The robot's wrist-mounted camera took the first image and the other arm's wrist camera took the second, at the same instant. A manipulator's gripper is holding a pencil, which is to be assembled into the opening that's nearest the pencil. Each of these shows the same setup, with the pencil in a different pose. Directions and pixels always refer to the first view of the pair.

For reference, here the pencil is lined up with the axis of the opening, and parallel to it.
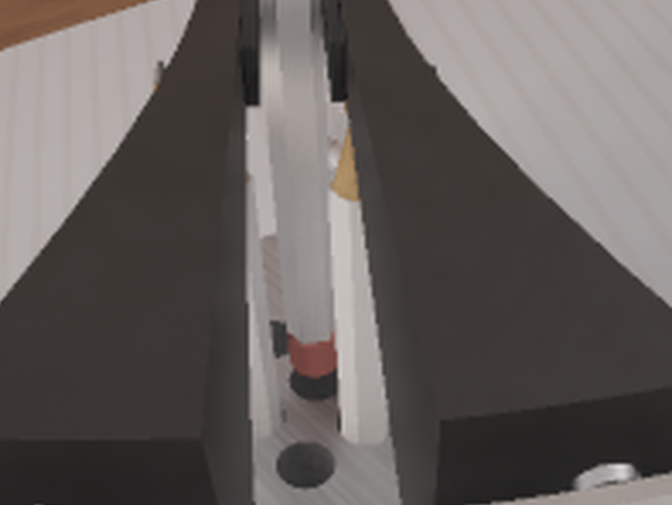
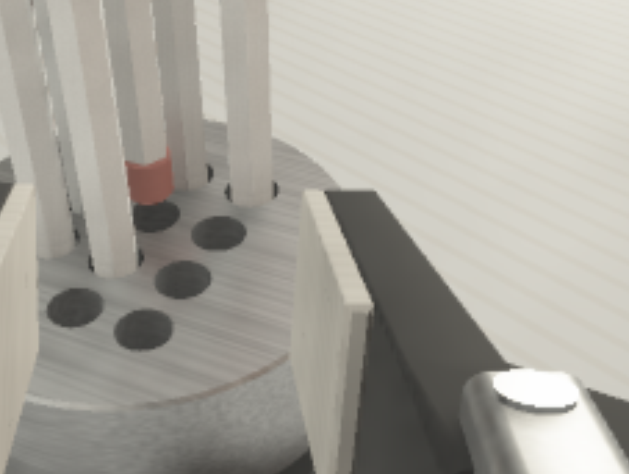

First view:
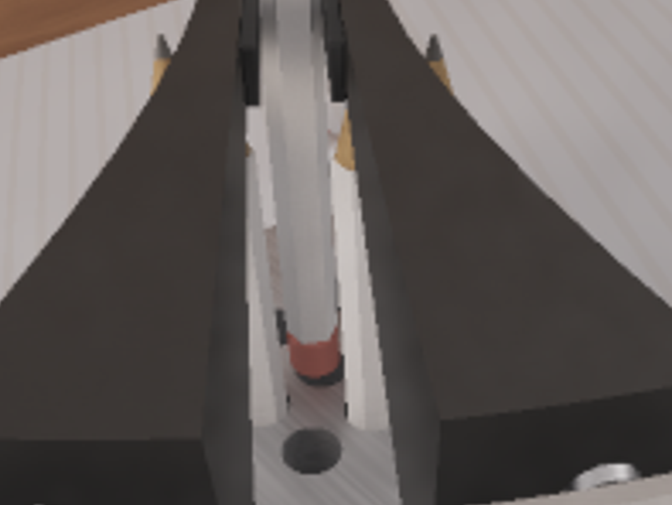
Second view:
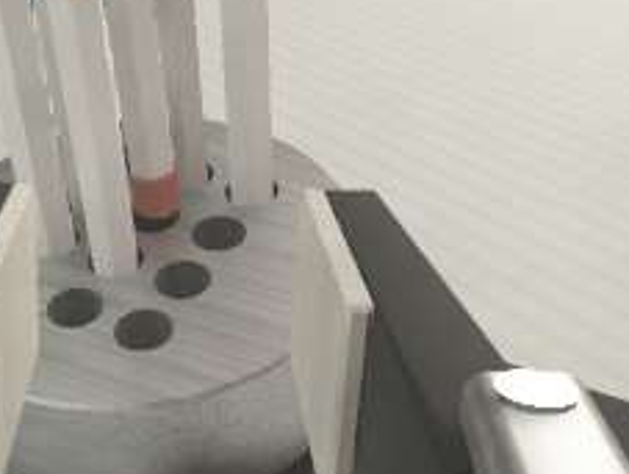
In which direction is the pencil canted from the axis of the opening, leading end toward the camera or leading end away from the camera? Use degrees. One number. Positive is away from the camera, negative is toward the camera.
+1.4
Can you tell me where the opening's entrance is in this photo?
(322, 366)

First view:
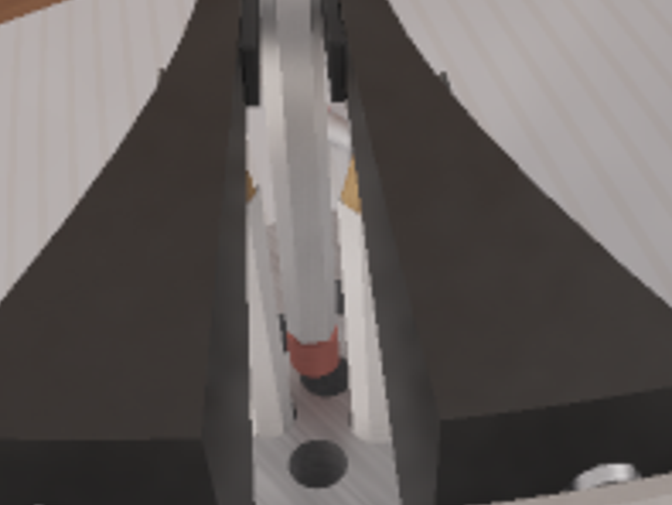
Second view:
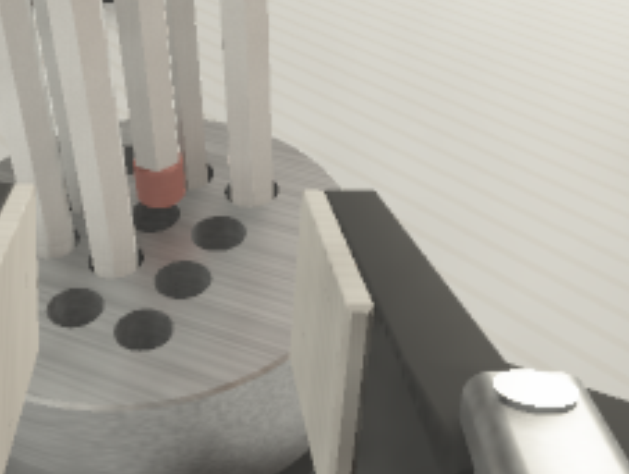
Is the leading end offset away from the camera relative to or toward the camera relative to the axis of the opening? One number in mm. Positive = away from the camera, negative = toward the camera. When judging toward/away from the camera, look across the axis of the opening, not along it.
0
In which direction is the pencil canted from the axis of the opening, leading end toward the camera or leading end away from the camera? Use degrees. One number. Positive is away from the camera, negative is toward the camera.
-3.4
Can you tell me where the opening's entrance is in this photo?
(327, 374)

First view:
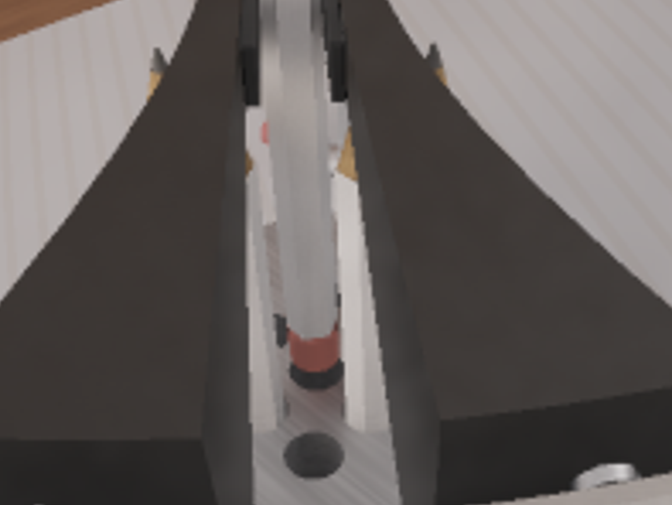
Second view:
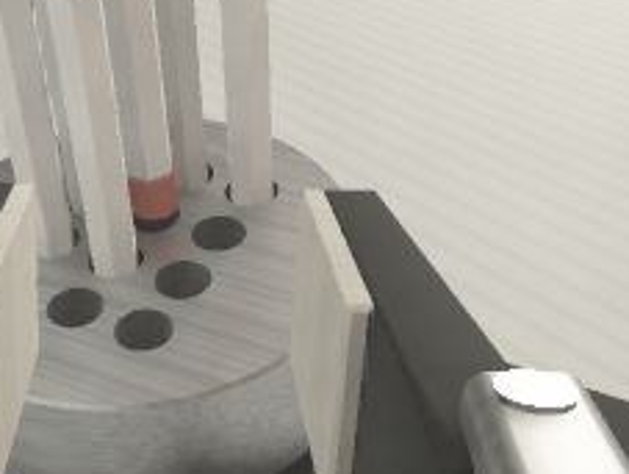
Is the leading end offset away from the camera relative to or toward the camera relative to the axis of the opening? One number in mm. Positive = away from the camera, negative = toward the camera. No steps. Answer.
+1
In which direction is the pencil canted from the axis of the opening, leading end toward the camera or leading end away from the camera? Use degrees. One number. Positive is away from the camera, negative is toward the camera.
+1.0
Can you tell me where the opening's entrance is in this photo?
(316, 369)

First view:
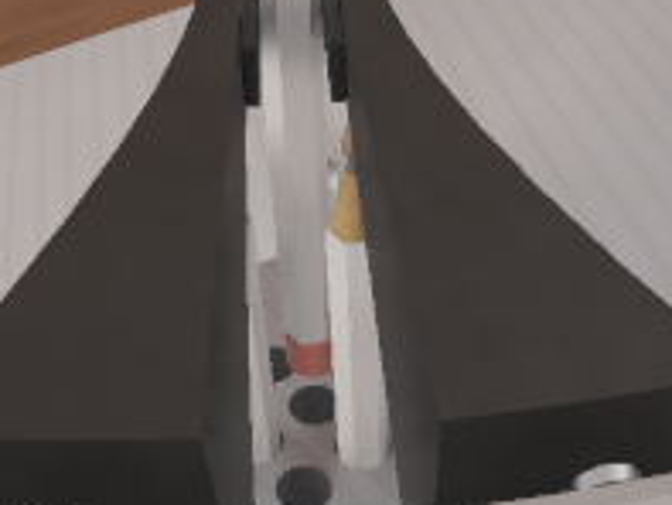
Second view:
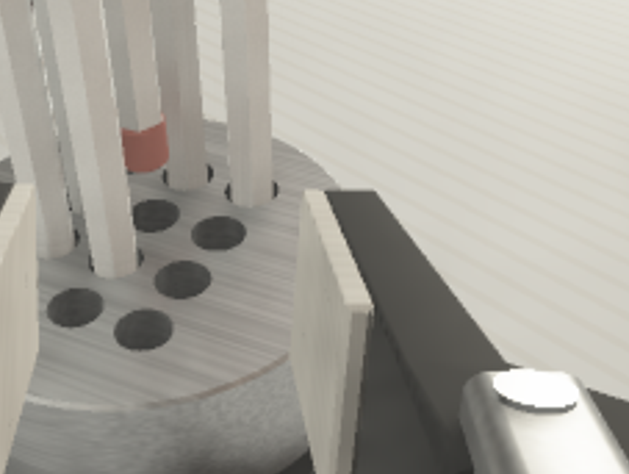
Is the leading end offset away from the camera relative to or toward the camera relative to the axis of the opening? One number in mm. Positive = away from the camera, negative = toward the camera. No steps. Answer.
0
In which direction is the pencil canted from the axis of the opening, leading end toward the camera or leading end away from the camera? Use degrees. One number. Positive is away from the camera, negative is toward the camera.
-0.1
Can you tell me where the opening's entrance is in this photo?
(314, 404)

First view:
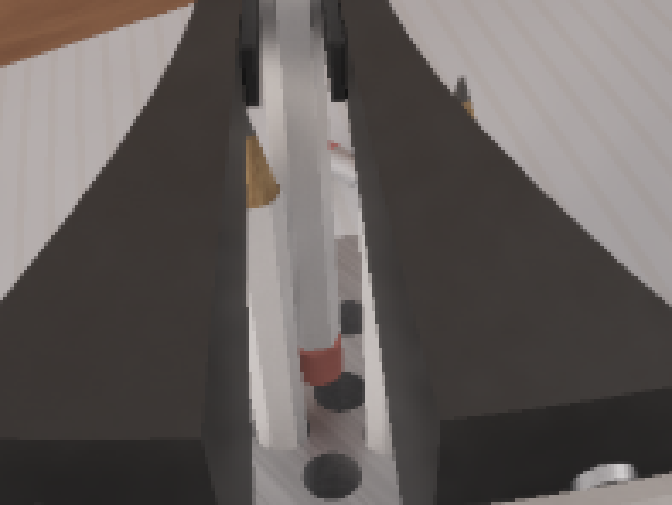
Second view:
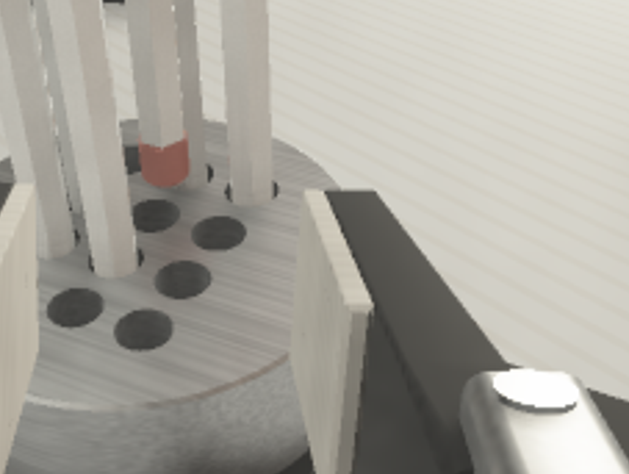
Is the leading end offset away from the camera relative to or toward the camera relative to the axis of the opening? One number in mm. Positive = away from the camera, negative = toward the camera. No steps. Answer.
-1
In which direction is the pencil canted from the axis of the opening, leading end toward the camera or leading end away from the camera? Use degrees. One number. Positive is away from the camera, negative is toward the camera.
-1.1
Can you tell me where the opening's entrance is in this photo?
(340, 391)
